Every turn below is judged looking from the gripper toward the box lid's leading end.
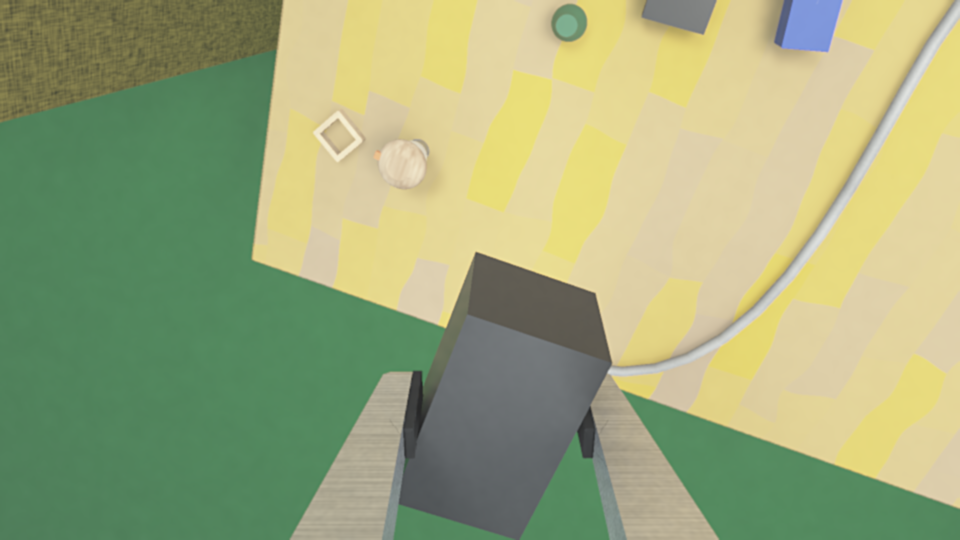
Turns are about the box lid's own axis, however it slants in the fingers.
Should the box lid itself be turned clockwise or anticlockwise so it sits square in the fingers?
Anticlockwise
